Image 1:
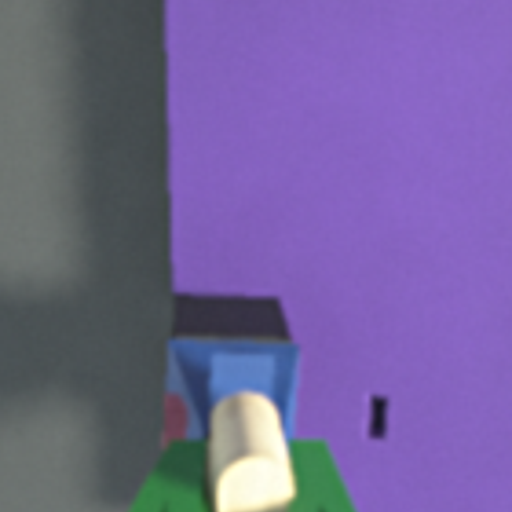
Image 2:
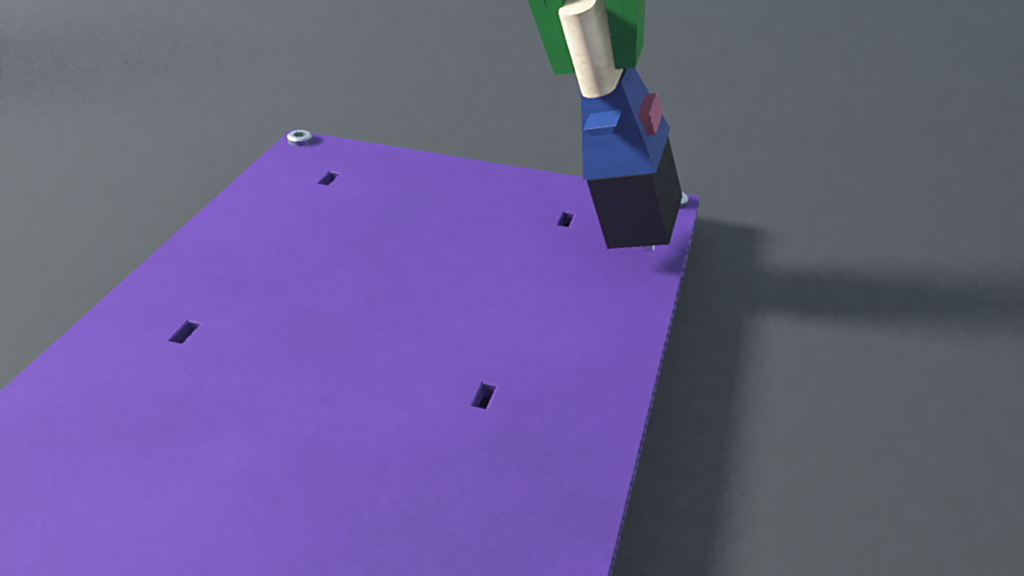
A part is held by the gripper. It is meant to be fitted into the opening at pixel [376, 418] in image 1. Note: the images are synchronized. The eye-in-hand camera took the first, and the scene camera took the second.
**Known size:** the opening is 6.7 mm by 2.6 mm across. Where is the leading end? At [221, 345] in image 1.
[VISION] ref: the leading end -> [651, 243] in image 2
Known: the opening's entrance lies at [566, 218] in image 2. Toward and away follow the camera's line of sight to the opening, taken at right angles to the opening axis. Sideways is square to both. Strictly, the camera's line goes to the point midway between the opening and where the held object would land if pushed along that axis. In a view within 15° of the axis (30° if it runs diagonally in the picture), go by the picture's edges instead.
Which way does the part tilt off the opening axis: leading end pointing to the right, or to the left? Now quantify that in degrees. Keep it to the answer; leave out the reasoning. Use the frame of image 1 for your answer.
14 degrees left

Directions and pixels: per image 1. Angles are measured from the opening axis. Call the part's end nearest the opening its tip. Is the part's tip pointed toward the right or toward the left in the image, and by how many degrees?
Toward the left, 14°

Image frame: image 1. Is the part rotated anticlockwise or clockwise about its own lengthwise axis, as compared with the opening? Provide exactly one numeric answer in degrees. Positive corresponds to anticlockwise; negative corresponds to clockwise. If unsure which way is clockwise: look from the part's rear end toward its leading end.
-2

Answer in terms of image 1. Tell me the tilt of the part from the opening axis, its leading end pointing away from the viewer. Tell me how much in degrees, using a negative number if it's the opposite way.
14

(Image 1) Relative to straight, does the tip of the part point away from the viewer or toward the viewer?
away

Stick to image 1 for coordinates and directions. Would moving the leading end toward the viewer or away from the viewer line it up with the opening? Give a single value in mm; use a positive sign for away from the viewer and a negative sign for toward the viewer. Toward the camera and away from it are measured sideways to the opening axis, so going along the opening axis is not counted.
2

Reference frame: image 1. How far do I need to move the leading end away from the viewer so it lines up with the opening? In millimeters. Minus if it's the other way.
2

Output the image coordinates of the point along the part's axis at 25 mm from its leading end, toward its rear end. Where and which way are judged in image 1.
[231, 414]

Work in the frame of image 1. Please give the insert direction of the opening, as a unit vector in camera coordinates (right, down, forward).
[0.24, -0.51, 0.82]

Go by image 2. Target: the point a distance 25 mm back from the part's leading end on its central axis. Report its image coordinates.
[625, 146]

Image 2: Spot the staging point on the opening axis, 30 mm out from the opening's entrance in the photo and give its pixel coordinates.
[576, 99]

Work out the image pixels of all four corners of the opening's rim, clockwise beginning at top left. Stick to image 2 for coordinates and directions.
[564, 211], [574, 213], [568, 226], [557, 224]

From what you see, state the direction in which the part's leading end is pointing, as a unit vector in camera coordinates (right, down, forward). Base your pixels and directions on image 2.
[0.29, 0.77, 0.57]

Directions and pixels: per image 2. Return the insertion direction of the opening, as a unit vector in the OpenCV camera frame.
[-0.04, 0.83, 0.56]

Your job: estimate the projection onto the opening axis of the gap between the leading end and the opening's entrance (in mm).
3

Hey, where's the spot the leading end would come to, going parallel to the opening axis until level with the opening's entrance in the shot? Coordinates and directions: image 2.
[649, 256]

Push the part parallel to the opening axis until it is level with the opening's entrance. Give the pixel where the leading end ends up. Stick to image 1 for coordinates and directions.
[227, 335]

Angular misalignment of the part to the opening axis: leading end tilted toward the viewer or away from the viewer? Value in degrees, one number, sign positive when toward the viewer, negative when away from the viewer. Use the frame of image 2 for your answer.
-5

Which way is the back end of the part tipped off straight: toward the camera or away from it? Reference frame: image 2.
The back end is tipped toward the camera.
